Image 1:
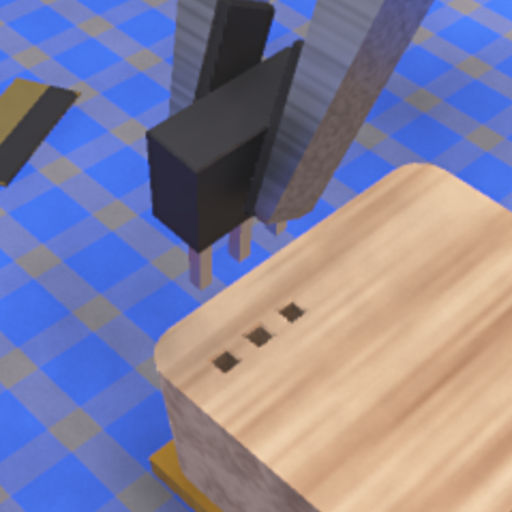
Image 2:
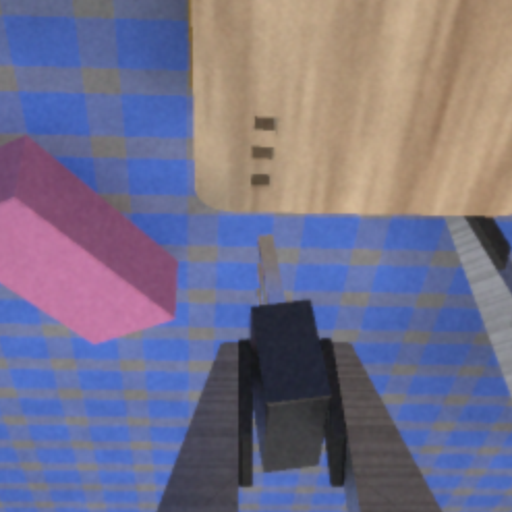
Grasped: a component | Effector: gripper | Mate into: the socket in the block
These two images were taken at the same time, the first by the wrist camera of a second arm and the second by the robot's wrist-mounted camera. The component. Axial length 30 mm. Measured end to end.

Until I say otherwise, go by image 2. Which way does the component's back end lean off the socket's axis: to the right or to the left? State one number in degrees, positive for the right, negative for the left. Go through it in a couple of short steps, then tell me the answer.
Tip at [263, 266]
20 mm back along its center line: [283, 376]
If it were straight, that would be at [266, 377]
The difference has a component of 17.9 px to the right
At about 6.54 px/mm, that's 17.9 / 6.54 = 2.7 mm
Its back end leans asin(2.7 / 20) = 8° that way, so its tip points to the left
So: 8

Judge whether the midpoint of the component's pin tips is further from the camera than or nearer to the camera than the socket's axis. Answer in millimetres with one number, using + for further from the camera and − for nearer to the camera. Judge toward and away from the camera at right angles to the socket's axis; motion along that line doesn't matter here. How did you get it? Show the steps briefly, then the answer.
Image 2: tip at [263, 266], socket at [262, 154]
Image 1: tip at [239, 254], socket at [259, 334]
Let g be the gap along the axis, d the offset away from image 2's camera, and s the offset to the right in image 2
s ≈ -0.2 mm
In image 2 it looks 18.6 mm out along the axis: 0.77 g + 0.63 d = 18.6
In image 1 it looks 12.6 mm out along the axis: 0.64 g - 0.53 d - 0.56 s = 12.6
Solving: g = 21.8 mm, d = 2.8 mm
So: 2.8
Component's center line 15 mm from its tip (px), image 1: [242, 186]
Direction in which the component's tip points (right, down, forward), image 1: [-0.14, 0.48, 0.86]
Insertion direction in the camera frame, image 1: [-0.04, 0.56, 0.83]
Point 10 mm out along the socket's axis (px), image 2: [263, 199]
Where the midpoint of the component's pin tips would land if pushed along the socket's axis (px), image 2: [262, 164]
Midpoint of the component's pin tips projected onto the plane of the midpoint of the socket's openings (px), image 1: [248, 343]

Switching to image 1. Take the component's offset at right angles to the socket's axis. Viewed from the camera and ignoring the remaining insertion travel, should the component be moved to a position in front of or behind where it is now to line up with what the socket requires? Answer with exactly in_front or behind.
behind

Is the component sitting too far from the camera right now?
No
